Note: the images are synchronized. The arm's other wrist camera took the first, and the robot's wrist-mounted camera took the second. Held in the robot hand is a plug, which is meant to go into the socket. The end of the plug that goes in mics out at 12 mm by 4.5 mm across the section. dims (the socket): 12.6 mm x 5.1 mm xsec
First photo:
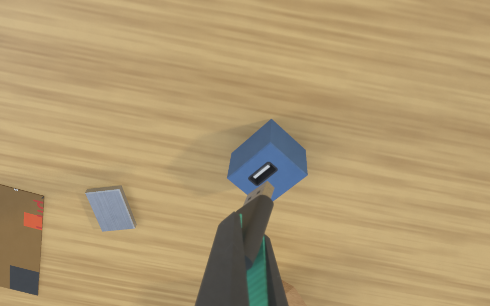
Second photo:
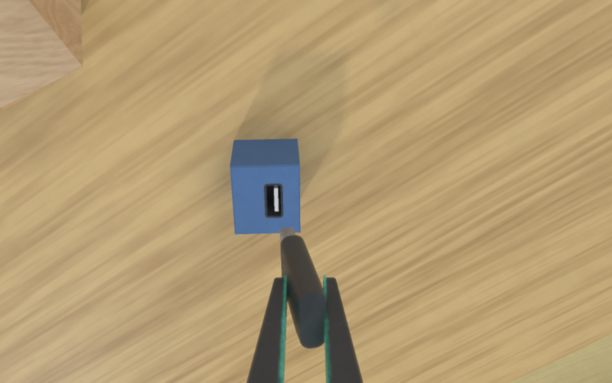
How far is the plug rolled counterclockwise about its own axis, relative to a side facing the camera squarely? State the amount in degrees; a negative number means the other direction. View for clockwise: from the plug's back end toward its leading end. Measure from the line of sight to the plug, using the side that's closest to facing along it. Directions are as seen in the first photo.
-28
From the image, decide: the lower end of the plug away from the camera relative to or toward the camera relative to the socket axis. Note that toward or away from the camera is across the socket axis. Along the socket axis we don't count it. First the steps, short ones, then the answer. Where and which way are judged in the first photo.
The first photo: leading end at (260, 191), socket at (262, 173)
The second photo: leading end at (286, 243), socket at (273, 201)
Let g be the gap along the axis, d the offset away from the first photo's camera, and s the offset to the right in the first photo
s ≈ -0.3 mm
In the first photo it looks 7.1 mm out along the axis: 0.56 g + 0.83 d = 7.1
In the second photo it looks 14.2 mm out along the axis: 0.5 g - 0.63 d + 0.59 s = 14.2
Solving: g = 21.4 mm, d = -5.9 mm
Answer: Toward
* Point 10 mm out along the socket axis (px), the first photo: (261, 186)
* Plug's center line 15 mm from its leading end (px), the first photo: (252, 213)
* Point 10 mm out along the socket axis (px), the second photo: (273, 215)
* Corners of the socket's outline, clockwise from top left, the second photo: (266, 185), (280, 185), (281, 215), (267, 216)
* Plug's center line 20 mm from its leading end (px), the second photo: (296, 273)
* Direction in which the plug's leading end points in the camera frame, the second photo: [-0.18, -0.36, 0.91]
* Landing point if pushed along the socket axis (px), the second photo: (285, 210)
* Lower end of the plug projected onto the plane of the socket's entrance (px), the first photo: (262, 163)
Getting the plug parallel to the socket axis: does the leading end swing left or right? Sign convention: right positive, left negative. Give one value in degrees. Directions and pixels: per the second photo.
7
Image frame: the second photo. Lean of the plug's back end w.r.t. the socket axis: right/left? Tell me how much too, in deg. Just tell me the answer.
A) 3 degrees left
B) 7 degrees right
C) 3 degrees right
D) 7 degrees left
B
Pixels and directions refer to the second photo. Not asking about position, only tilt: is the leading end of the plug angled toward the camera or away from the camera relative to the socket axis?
Away
